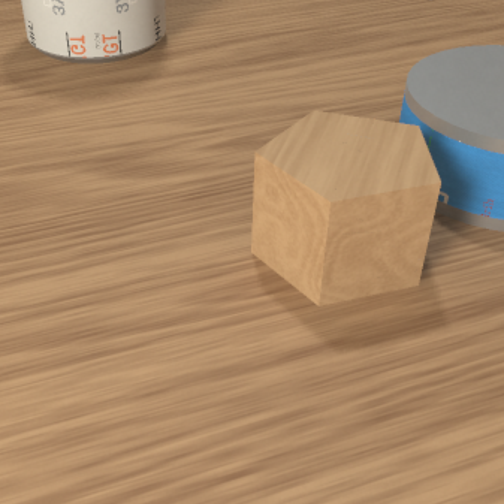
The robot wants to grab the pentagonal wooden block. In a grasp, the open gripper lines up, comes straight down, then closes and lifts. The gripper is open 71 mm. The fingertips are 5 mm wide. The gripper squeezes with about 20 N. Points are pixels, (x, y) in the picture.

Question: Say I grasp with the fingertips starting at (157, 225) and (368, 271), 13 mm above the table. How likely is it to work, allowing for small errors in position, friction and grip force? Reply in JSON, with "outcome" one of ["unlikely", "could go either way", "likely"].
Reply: {"outcome": "unlikely"}
